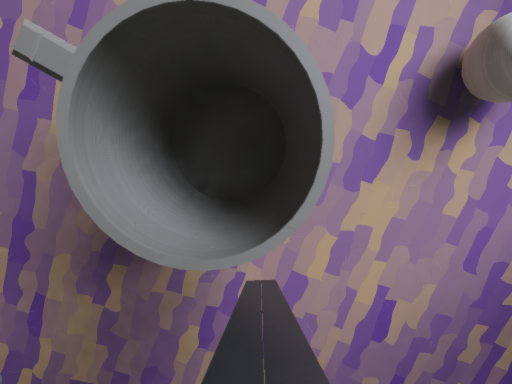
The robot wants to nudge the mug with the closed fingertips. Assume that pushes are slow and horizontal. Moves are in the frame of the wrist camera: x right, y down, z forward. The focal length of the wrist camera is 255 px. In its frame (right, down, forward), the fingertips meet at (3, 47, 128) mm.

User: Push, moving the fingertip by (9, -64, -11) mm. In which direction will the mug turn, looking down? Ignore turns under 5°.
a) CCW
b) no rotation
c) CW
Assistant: a
